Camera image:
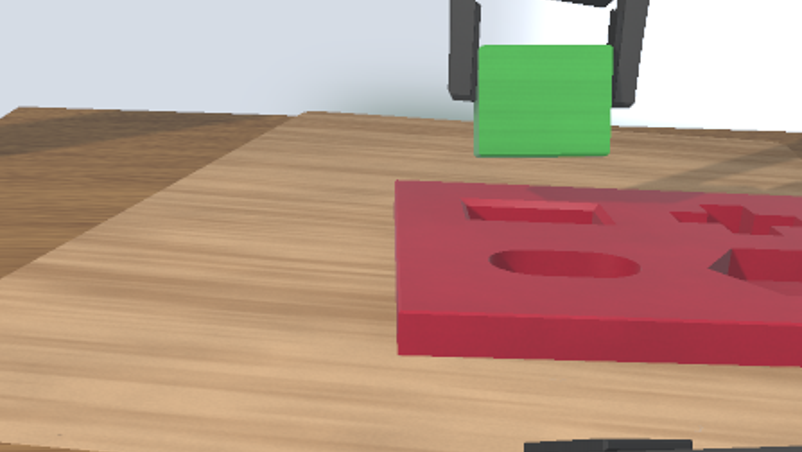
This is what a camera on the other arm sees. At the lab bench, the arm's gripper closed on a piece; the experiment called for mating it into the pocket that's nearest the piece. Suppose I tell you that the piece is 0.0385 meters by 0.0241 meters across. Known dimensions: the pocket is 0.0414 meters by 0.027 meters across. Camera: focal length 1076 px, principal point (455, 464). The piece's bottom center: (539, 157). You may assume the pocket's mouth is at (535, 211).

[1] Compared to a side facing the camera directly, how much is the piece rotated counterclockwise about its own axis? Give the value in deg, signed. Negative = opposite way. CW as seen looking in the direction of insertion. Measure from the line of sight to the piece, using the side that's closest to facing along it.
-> 7
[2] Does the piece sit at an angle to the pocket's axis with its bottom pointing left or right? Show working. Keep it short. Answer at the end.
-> Bottom at (539, 157)
30 mm back along its center line: (541, 52)
If it were straight, that would be at (548, 52)
The difference has a component of 7.4 px left
At about 3.4 px/mm, that's 7.4 / 3.4 = 2.2 mm
Its back end leans asin(2.2 / 30) = 4° that way, so its bottom points right
Answer: Right
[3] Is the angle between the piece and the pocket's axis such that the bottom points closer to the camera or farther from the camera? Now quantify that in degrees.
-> Closer, 10°
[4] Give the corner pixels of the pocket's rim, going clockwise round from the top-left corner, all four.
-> (466, 199), (593, 204), (609, 223), (472, 218)
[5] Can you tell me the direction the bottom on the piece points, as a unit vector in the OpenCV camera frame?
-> [0.01, 0.96, 0.27]
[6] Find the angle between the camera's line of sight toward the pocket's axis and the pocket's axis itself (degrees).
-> 78°
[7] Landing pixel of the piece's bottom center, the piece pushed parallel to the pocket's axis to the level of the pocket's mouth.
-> (535, 210)
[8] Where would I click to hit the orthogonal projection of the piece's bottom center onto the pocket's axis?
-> (539, 157)
